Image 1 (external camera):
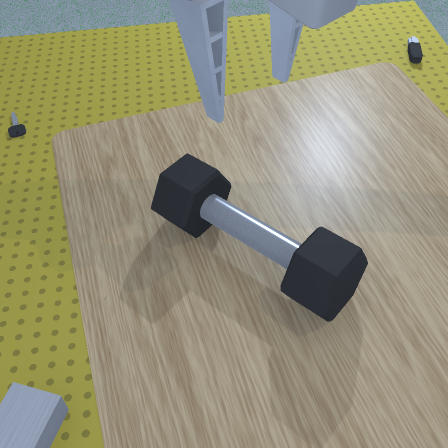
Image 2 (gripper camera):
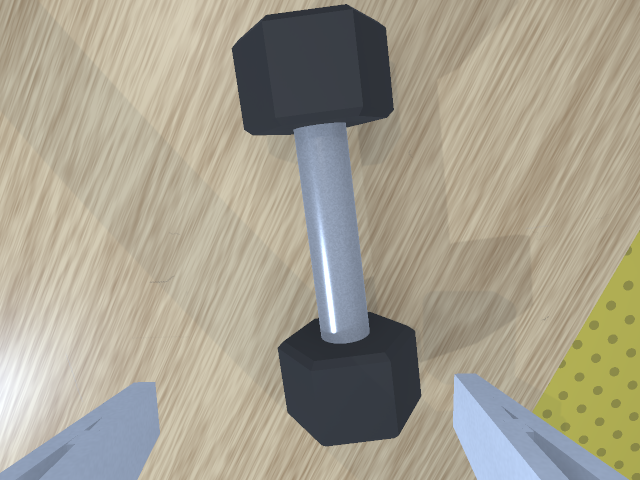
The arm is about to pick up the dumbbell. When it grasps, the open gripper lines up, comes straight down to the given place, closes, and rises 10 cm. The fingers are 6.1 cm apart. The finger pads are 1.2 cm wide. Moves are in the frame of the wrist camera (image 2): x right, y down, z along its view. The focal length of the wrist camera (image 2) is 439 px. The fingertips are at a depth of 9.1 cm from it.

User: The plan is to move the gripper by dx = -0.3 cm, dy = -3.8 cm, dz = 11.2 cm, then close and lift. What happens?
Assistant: It slips out of the fingers as they lift.
